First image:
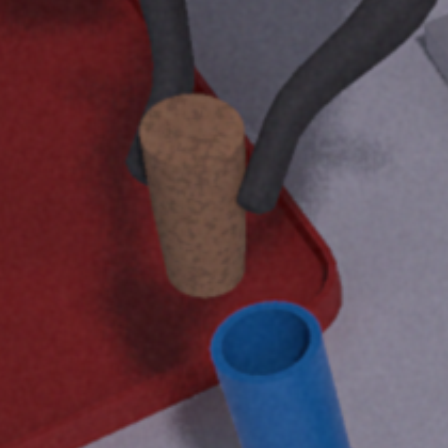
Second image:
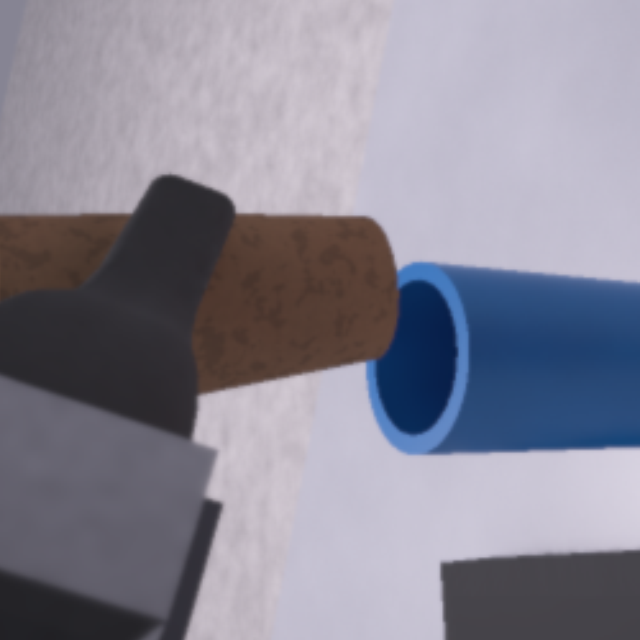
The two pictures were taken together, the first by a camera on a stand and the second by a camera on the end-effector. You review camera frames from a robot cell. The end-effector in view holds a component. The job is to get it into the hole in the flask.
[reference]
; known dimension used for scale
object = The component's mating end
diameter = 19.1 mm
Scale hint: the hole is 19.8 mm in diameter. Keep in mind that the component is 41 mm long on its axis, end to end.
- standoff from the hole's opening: 15.0 mm
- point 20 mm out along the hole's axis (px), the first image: [247, 277]
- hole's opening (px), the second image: [413, 355]
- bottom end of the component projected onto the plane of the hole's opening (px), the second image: [468, 294]

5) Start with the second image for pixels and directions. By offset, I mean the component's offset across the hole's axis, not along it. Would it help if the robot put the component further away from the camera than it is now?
Yes

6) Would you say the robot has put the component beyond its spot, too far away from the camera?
No
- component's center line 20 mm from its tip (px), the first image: [199, 204]

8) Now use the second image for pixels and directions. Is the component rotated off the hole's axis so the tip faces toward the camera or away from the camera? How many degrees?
toward, 6°

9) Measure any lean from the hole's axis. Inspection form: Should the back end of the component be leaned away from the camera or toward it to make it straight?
The back end should be leaned 6° toward the camera.
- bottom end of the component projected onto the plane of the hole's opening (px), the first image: [220, 315]
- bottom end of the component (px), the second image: [367, 287]
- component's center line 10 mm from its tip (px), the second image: [286, 294]
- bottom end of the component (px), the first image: [205, 268]

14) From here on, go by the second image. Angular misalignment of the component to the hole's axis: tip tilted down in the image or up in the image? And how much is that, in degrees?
up, 8°

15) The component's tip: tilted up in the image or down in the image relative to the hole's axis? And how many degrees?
up, 8°
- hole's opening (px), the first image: [266, 341]
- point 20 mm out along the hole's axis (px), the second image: [278, 351]
